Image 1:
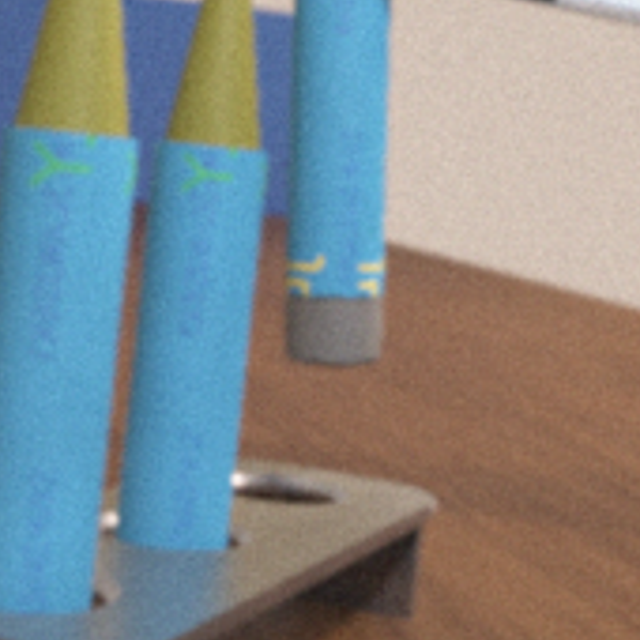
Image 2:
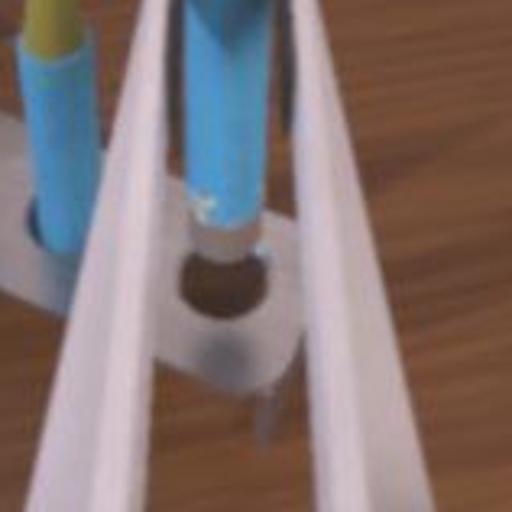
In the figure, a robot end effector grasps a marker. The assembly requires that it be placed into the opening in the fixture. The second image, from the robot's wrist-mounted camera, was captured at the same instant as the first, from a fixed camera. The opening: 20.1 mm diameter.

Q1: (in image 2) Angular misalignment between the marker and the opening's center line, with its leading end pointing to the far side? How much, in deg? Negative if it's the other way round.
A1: -4

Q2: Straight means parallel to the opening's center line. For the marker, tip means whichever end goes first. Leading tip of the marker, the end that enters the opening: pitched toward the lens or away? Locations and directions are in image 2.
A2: Toward the lens

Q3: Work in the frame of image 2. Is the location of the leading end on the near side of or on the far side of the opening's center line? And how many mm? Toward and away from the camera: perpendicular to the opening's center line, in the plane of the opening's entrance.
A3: 6 mm to the near side

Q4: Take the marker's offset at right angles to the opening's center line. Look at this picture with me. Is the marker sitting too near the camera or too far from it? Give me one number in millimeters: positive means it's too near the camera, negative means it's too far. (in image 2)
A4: +6 mm

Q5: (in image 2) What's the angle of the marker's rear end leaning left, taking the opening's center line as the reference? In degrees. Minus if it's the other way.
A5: 0
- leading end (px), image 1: [331, 361]
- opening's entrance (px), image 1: [279, 488]
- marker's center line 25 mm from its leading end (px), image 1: [336, 208]
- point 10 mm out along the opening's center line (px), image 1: [285, 428]
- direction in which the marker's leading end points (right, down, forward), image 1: [-0.03, 1.00, 0.04]
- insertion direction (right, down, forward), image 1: [-0.11, 0.99, 0.04]
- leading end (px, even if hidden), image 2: [224, 233]
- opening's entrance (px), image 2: [223, 273]
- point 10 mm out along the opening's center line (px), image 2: [223, 243]
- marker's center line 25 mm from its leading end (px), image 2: [226, 141]
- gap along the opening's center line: 22 mm
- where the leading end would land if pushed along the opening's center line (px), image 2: [223, 299]
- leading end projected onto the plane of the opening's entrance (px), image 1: [317, 492]
